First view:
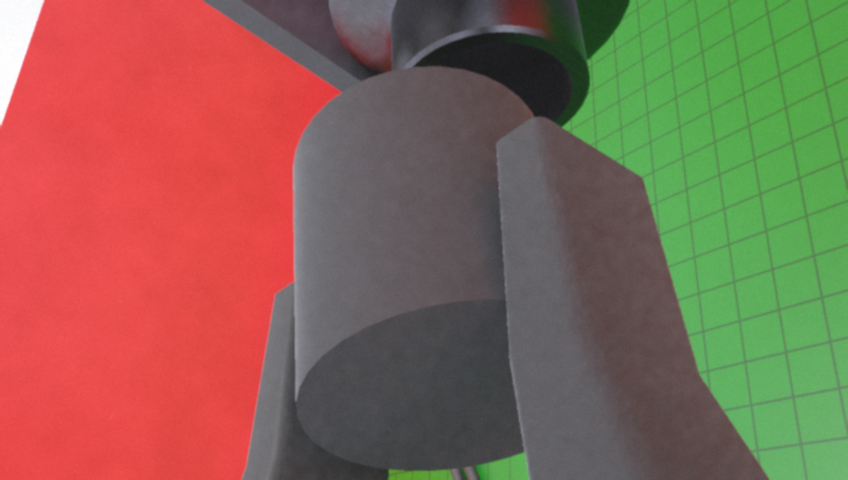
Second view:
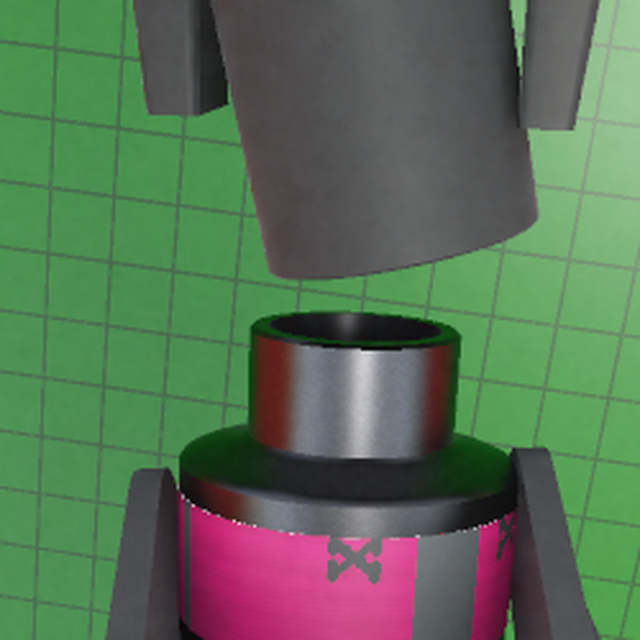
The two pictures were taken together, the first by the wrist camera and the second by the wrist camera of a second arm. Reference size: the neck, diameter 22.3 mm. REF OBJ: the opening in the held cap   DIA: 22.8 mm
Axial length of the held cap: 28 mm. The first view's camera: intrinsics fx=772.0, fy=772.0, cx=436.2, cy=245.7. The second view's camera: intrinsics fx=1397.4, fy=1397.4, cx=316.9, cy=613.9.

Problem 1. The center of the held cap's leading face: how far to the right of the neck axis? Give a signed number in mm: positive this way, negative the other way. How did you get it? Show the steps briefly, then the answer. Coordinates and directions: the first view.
Leading end at [419, 169], neck at [491, 99]
Gap along the axis ≈ 9.4 mm
Pushed straight on, it lands at [416, 99]
Its miss has a component of 75.4 px left
Scale that way ≈ 8.87 px/mm
Offset = 75.4 / 8.87 = 8.5 mm
Answer: -8.5
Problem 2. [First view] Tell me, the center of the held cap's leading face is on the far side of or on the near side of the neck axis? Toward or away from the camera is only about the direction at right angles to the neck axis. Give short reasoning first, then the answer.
The first view: leading end at [419, 169], neck at [491, 99]
The second view: leading end at [402, 244], neck at [355, 327]
Let g be the gap along the axis, d the offset away from the first view's camera, and s the offset to the right in the first view
s ≈ -8.5 mm
In the first view it looks 6.3 mm out along the axis: 0.79 g + 0.62 d + 0.04 s = 6.3
In the second view it looks 4.2 mm across the axis (right is positive): 0.8 d - 0.6 s = 4.2
Solving: g = 9.3 mm, d = -1.1 mm
Answer: near side
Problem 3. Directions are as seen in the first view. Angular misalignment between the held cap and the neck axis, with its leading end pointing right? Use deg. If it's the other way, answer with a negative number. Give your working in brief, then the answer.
Leading end at [419, 169]
20 mm back along its center line: [445, 320]
If it were straight, that would be at [429, 346]
The difference has a component of 20.0 px right
At about 10.84 px/mm, that's 20.0 / 10.84 = 1.8 mm
Its tail end leans asin(1.8 / 20) = 5° that way, so its leading end points left
Answer: -5
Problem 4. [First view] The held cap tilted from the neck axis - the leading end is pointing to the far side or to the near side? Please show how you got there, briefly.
If it were straight, the held cap would be seen about 56° from end-on
It's seen about 43° from end-on
Its tail end leans 56 - 43 = 13° to the near side, so its leading end points to the far side
Answer: far side
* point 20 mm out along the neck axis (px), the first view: [509, 256]
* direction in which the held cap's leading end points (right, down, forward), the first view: [-0.13, -0.75, 0.65]
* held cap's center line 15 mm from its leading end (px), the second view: [374, 82]
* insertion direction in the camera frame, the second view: [-0.04, 0.93, 0.35]
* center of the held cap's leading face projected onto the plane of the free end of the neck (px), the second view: [397, 340]
